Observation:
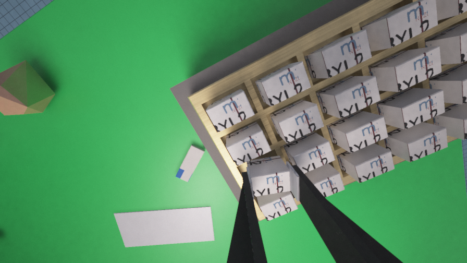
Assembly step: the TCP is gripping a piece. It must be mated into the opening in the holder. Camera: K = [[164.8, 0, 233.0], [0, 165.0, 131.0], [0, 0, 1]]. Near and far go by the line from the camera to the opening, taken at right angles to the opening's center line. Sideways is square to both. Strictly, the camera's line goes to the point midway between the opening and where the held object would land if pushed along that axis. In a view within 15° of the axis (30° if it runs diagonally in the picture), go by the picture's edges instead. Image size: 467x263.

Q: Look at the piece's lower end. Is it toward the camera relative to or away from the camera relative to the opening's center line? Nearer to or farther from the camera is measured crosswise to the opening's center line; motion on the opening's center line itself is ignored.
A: toward
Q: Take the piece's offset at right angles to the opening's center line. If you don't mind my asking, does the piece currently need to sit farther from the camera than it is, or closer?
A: farther
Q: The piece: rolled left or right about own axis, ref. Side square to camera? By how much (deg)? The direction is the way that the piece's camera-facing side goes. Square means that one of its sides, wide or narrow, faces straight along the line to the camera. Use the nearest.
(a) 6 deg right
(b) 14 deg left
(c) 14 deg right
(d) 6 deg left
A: c
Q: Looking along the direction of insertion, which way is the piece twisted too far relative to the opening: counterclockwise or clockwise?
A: clockwise
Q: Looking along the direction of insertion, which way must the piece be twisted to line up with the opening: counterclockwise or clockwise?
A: counterclockwise
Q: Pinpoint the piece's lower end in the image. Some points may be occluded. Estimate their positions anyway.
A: (263, 166)
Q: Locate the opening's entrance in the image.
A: (260, 169)
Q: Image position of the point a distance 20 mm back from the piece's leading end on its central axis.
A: (269, 181)
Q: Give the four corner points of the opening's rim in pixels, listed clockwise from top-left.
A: (236, 166), (274, 149), (285, 172), (248, 188)
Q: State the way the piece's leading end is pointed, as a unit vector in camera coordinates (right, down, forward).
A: [-0.05, -0.32, 0.95]
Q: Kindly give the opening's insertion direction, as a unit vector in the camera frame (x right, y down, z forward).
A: [-0.04, -0.31, 0.95]
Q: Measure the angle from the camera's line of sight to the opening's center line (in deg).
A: 33 deg
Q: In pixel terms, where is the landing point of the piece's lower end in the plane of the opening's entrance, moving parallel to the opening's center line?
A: (263, 166)
